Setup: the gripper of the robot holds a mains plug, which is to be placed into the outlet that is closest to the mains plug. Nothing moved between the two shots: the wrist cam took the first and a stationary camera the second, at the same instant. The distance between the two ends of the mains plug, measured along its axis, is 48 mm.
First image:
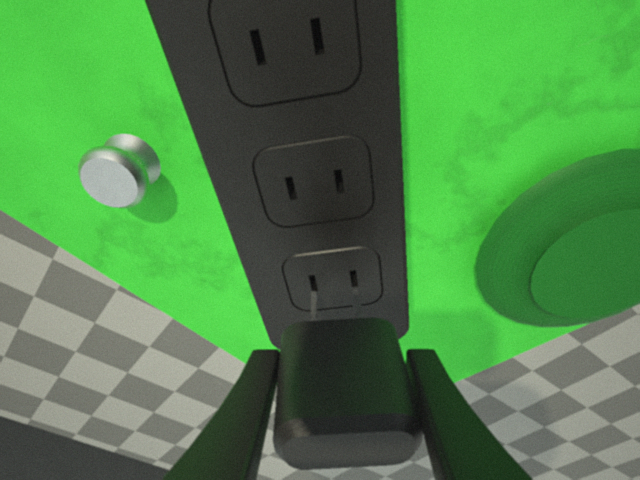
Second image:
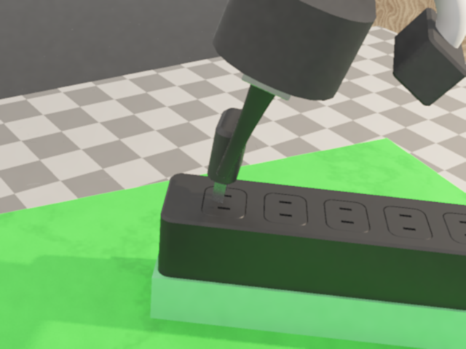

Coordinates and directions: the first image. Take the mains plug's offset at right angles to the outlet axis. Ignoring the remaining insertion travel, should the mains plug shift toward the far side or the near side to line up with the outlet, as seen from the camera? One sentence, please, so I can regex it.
It should shift toward the near side.

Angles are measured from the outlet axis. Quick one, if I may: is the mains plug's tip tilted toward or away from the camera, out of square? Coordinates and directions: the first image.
Away

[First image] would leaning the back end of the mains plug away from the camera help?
yes

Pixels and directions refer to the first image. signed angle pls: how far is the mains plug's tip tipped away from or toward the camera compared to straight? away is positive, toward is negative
+5°

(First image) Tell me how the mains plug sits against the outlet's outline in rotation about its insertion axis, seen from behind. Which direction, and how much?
Clockwise, 7 degrees

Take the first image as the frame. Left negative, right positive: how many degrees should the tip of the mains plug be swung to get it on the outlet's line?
2°
